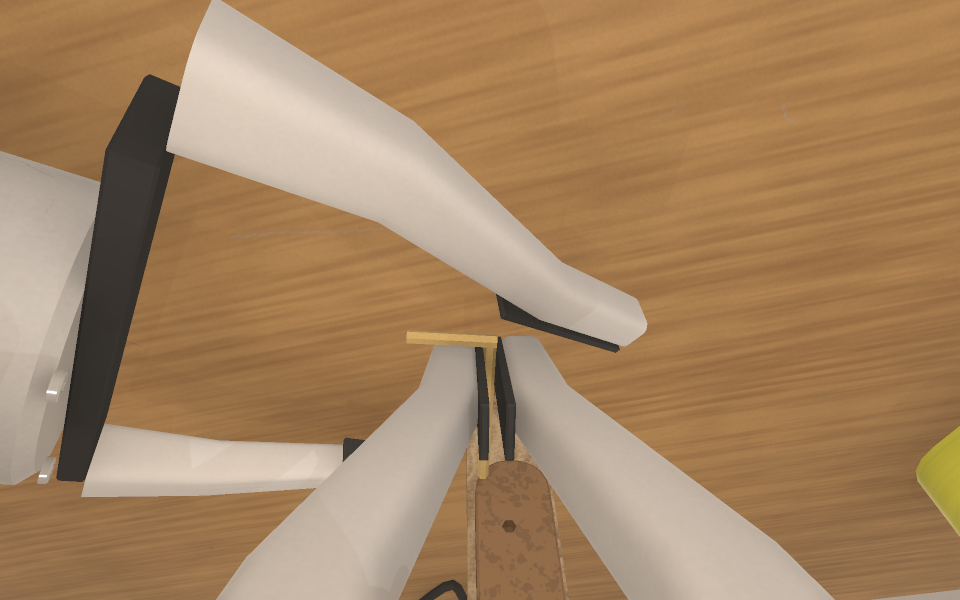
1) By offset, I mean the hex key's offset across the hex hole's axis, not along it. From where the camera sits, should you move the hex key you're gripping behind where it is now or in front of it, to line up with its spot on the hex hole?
In front

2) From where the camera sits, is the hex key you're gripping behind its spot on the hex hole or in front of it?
Behind

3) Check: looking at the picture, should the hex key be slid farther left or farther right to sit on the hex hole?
Farther right

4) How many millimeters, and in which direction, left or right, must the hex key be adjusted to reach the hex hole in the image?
8.3 mm, right
